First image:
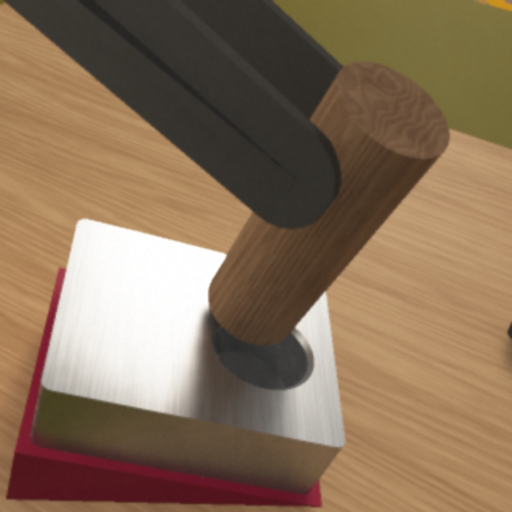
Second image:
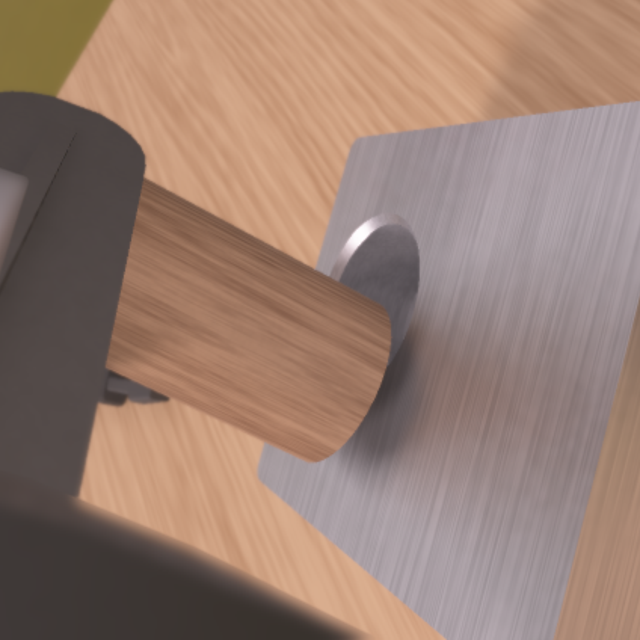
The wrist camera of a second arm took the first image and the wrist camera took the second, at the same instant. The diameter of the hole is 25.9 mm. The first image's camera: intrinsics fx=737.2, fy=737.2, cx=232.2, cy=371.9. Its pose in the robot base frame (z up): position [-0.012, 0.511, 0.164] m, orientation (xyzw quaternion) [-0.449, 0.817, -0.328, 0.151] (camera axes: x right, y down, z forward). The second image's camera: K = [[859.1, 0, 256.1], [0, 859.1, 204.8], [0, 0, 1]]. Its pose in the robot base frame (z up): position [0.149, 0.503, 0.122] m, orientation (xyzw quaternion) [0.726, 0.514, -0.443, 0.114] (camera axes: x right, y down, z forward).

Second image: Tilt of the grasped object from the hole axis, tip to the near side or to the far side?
near side

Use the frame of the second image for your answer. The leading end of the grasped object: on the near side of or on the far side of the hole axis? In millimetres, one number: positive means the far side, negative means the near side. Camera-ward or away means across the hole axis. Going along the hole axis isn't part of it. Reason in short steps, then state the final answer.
The second image: tip at (339,379), hole at (364,300)
The first image: tip at (251,304), hole at (263,347)
Let g be the gap along the axis, d the offset away from the second image's camera, and s the offset downward in the second image
s ≈ 12.6 mm
In the second image it looks 0.2 mm out along the axis: 0.87 g + 0.49 d - 0.03 s = 0.2
In the first image it looks -8.0 mm across the axis (right is positive): 0.93 d - 0.37 s = -8.0
Solving: g = 2.7 mm, d = -3.6 mm
So: -3.6

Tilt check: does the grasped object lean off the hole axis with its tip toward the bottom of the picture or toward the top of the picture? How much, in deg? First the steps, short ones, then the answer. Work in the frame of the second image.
Tip at (339,379)
30 mm back along its center line: (162,290)
If it were straight, that would be at (152,328)
The difference has a component of 39.1 px toward the top of the picture
At about 7.3 px/mm, that's 39.1 / 7.3 = 5.4 mm
Its tail end leans asin(5.4 / 30) = 10° that way, so its tip points toward the bottom of the picture
So: down, 10°

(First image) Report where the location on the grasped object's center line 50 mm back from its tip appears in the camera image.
(345,175)

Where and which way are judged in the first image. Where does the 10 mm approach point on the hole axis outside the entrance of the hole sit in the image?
(277,321)

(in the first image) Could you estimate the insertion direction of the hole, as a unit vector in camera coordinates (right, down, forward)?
[-0.31, 0.64, 0.70]

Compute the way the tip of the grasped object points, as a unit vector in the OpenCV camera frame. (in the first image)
[-0.38, 0.48, 0.79]

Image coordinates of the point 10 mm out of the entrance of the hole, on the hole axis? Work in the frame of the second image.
(309,283)

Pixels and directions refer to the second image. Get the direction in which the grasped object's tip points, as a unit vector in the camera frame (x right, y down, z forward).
[0.85, 0.47, 0.25]

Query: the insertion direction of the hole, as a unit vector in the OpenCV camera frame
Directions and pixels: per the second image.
[0.89, 0.30, 0.35]

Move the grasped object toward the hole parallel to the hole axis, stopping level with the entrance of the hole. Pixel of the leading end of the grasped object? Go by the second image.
(354,383)

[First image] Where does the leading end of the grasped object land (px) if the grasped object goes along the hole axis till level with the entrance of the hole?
(248,311)

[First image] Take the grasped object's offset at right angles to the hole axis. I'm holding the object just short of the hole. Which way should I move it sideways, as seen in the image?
Right.

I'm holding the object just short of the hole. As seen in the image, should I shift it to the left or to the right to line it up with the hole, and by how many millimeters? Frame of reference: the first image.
To the right, 7.7 mm

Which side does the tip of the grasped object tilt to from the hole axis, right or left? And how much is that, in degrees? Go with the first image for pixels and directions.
left, 8°

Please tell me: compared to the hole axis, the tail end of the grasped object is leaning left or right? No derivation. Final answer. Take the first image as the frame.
right
